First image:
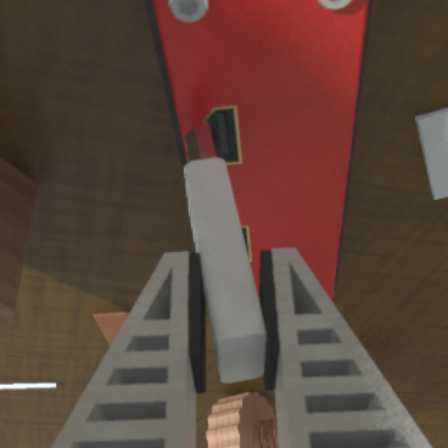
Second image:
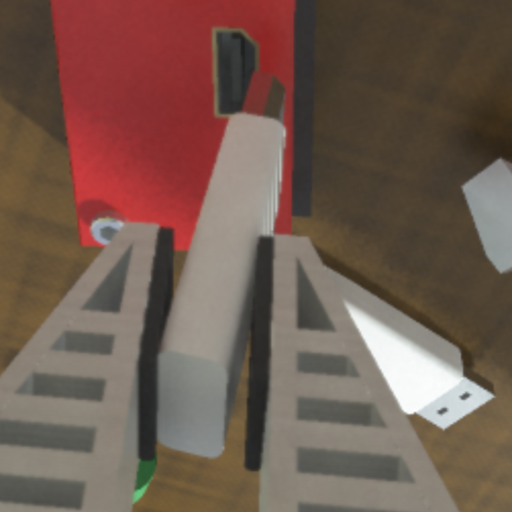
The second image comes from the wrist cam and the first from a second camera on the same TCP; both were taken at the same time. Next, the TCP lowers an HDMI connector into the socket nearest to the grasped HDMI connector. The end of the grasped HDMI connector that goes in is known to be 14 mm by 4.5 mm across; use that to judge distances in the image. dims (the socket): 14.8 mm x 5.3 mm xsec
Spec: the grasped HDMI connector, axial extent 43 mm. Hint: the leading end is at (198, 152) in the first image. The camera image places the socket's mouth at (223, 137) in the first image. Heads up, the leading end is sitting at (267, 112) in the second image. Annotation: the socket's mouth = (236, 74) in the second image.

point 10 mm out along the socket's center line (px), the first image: (224, 176)
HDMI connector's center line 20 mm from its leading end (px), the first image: (216, 236)
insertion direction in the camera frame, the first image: [-0.04, -0.83, 0.56]
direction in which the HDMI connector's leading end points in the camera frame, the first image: [-0.19, -0.80, 0.57]
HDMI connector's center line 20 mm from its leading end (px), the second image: (237, 226)
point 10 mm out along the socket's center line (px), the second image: (232, 123)
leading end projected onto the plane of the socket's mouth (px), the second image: (268, 86)
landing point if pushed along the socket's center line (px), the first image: (198, 131)
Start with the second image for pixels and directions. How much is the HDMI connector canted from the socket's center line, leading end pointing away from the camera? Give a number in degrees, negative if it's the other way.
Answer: -1
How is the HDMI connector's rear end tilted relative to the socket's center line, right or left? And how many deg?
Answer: 9 degrees left
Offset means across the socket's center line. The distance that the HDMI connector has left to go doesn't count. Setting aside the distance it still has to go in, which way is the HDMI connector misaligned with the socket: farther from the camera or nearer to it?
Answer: Farther
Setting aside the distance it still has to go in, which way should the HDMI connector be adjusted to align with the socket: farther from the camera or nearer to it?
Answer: Nearer
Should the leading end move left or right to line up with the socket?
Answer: left
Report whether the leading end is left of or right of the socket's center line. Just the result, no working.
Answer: right
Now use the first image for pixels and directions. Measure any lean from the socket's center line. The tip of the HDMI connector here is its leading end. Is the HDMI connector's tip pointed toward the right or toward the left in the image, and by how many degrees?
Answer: Toward the left, 9°
